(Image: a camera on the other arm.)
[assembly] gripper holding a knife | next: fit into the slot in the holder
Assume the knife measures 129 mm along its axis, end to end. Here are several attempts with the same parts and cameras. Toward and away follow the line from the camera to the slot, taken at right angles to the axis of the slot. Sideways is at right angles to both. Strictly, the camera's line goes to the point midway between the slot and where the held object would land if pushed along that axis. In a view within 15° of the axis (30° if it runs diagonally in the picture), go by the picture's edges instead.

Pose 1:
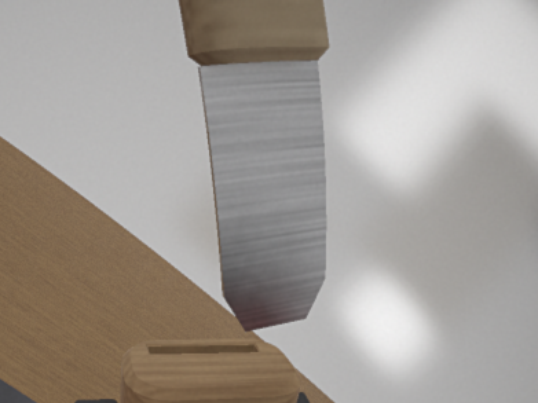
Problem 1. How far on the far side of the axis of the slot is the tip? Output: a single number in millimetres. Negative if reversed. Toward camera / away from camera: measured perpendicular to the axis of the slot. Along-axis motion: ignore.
-2.0
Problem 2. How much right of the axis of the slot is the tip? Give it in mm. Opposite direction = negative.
+13.4
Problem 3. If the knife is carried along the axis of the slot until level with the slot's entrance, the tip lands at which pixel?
[268, 363]
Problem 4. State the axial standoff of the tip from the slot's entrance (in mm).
8.4 mm

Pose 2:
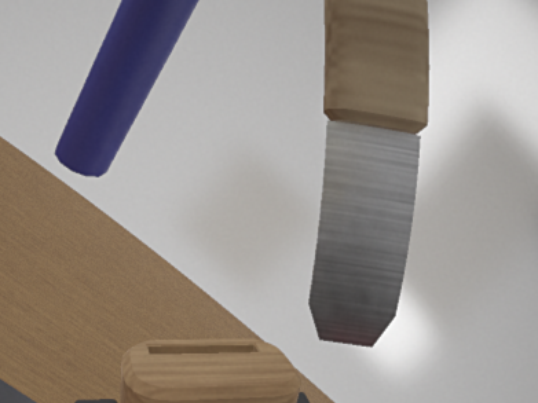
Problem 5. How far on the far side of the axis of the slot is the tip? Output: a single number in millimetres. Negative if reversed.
+14.9
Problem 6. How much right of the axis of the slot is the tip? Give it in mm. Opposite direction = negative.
+30.1
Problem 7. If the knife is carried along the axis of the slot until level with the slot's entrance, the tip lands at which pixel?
[345, 345]
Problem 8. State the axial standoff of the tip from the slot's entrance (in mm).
0.5 mm

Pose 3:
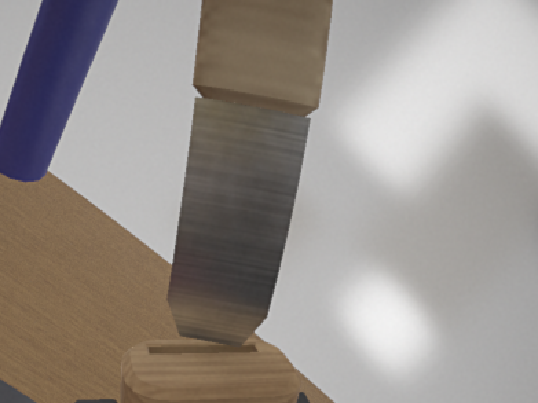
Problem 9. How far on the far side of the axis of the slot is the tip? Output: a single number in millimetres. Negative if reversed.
+2.2
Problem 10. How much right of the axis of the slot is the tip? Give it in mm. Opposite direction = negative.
+1.0
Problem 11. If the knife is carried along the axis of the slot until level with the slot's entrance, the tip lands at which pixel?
[209, 344]
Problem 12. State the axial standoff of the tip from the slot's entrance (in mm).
0.7 mm

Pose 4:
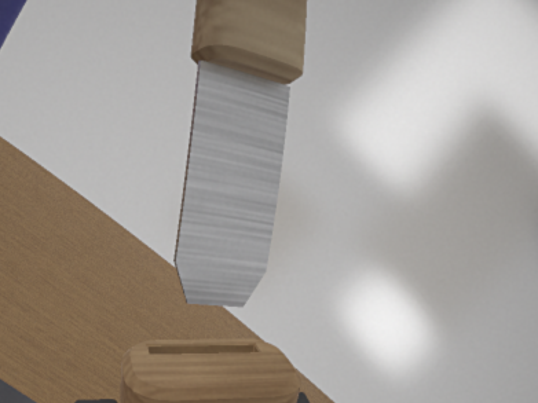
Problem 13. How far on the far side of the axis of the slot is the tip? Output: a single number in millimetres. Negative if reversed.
+2.9
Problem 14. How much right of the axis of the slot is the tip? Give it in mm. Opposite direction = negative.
+1.3
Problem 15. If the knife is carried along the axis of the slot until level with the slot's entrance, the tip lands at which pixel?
[211, 342]
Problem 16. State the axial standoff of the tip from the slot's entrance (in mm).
8.5 mm

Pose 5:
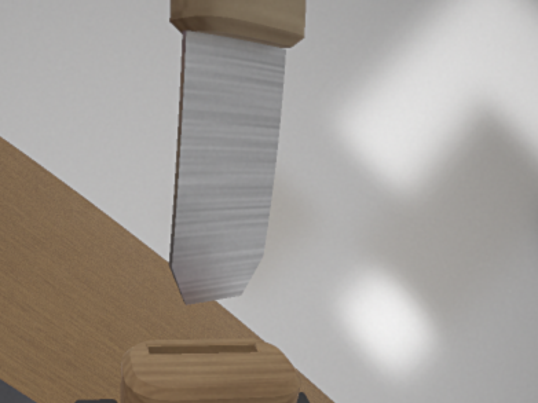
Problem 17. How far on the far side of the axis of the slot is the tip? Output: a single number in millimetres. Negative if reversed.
-2.0
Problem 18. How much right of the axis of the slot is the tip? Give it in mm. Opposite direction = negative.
+0.8
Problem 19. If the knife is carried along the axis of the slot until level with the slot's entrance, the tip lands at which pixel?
[207, 353]
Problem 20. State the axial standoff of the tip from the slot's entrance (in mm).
11.6 mm

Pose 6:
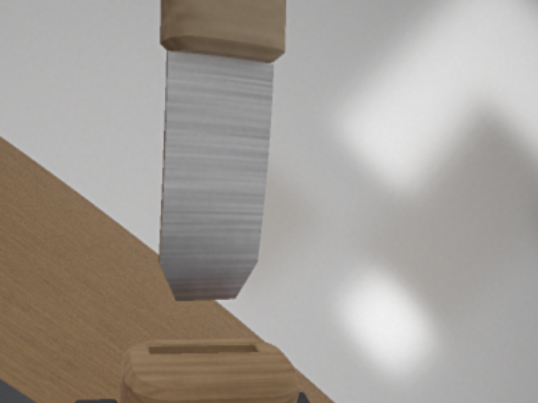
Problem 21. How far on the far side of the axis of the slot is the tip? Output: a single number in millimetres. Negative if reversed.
+3.1
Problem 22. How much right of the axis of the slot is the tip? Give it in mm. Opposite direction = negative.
-0.8
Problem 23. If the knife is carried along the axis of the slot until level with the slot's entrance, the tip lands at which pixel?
[201, 341]
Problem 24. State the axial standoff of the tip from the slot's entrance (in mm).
9.4 mm

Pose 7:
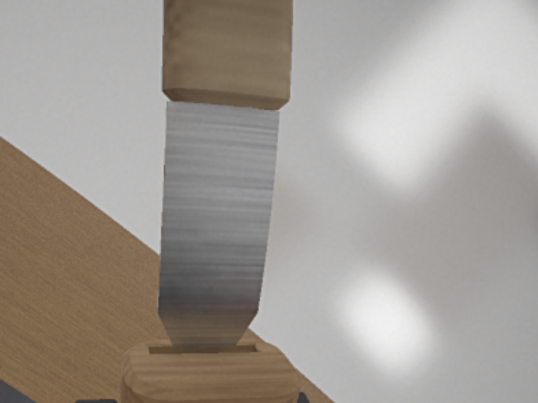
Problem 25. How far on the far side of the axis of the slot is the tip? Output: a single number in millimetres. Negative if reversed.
0.0
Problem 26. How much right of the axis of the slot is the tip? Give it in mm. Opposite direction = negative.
0.0
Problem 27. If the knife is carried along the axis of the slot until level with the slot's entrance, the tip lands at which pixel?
[204, 348]
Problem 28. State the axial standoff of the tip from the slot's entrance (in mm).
0.1 mm

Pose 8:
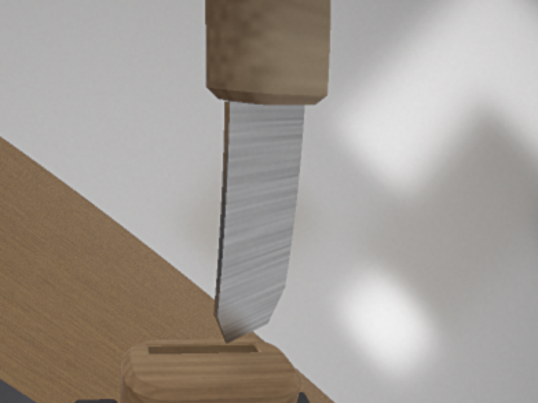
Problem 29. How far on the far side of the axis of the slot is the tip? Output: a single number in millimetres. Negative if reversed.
+5.8
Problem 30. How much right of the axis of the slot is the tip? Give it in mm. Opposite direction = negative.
+8.5
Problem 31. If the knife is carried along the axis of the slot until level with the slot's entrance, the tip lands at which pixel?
[246, 341]
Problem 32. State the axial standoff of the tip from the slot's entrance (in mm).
2.1 mm
